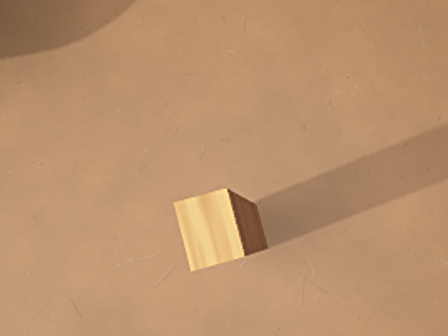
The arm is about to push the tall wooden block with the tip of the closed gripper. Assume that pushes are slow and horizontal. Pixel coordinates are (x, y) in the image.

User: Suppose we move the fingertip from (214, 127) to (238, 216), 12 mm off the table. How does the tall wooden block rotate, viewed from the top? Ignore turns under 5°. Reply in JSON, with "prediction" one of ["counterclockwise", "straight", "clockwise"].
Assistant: {"prediction": "straight"}
